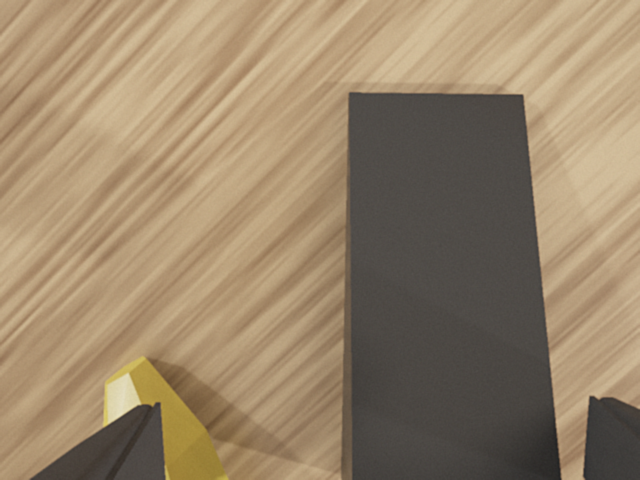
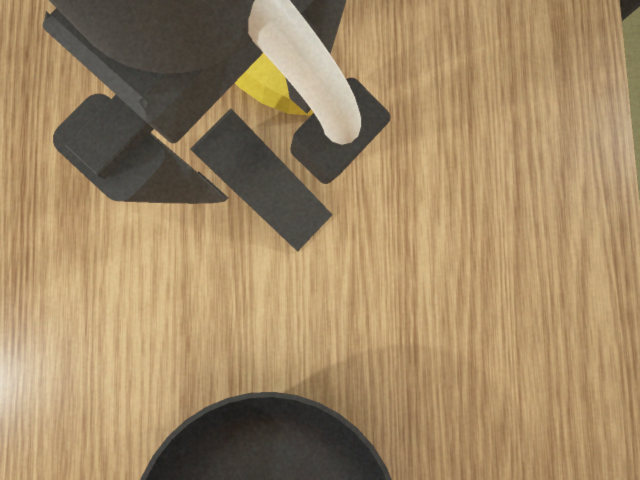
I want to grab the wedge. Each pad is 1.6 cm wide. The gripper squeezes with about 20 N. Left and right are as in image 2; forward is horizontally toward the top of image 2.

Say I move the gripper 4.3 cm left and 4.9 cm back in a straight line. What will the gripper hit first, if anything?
The wedge
